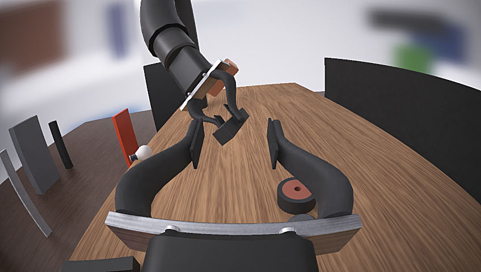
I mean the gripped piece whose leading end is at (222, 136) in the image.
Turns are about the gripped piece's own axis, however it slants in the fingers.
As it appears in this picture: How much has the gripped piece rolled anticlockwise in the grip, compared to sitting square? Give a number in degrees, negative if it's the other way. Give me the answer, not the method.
-7
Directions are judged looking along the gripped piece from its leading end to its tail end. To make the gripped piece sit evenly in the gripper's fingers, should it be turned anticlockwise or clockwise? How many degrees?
Anticlockwise, 7°
